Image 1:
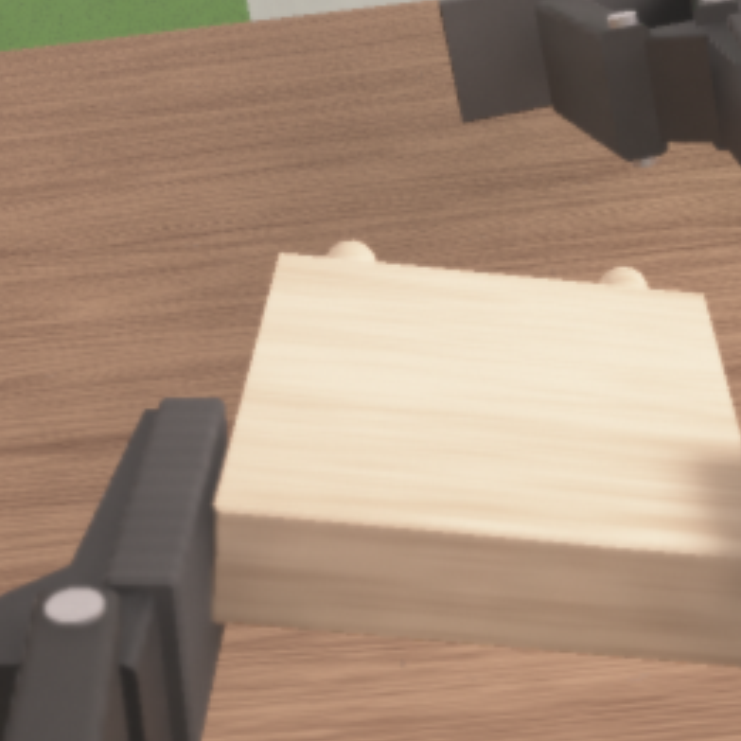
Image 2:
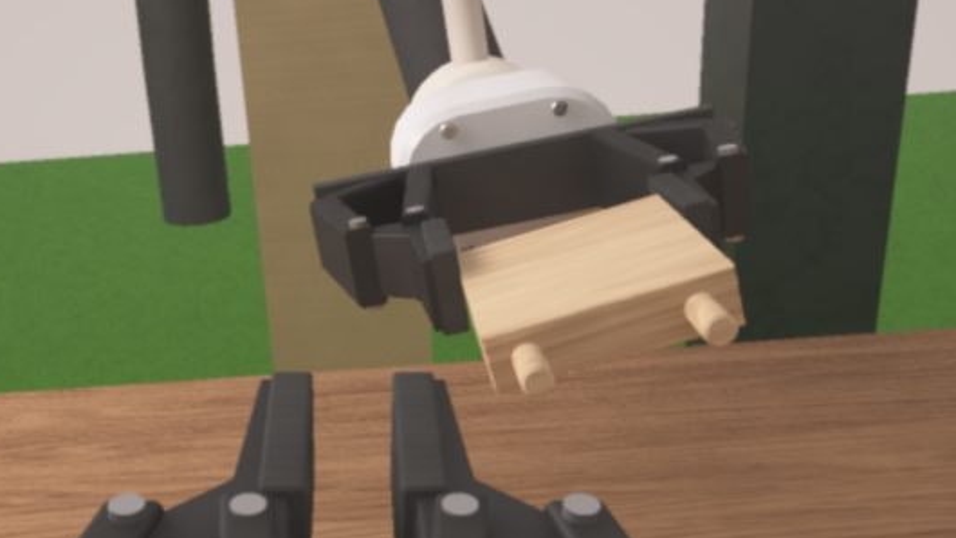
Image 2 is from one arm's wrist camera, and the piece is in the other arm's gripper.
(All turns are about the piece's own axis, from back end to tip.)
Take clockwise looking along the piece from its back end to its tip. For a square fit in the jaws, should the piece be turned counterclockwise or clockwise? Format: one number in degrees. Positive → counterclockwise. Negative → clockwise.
6
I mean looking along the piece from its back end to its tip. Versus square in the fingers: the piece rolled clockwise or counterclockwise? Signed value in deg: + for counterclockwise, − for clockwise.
-6
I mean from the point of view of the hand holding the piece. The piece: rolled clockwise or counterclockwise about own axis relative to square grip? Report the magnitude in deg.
clockwise, 6°
